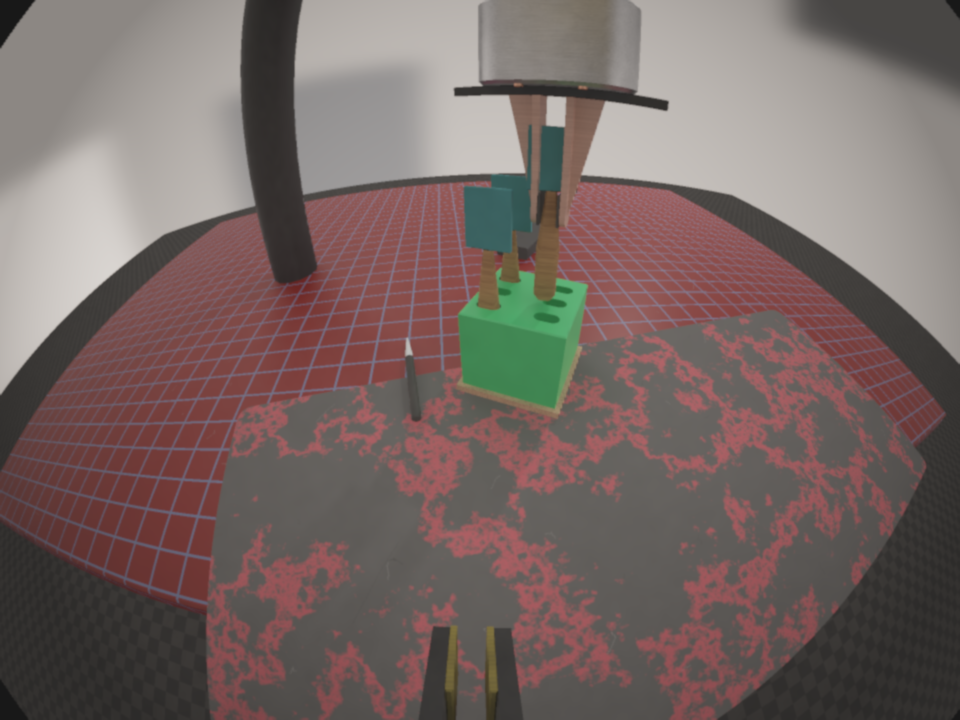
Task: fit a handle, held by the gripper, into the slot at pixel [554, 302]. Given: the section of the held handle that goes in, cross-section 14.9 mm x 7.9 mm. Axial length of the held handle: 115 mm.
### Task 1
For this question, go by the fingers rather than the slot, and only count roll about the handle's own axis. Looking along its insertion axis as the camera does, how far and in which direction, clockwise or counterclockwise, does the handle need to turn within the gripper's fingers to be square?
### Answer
It needs to turn 15° clockwise in the fingers.
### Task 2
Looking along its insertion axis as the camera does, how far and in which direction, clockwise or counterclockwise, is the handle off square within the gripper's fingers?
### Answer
It's 15° counterclockwise off square in the fingers.
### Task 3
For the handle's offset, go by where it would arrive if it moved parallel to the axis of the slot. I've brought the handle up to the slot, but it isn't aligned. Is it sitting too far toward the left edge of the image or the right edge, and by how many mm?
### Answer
The left edge, 7.8 mm
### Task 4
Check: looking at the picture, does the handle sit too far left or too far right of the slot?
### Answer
Too far left
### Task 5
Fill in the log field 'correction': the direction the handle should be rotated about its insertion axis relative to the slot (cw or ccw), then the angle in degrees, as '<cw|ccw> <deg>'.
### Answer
cw 15
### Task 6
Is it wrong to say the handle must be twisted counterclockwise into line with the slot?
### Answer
Yes
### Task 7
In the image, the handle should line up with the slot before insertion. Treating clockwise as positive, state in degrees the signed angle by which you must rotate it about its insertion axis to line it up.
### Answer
+15°
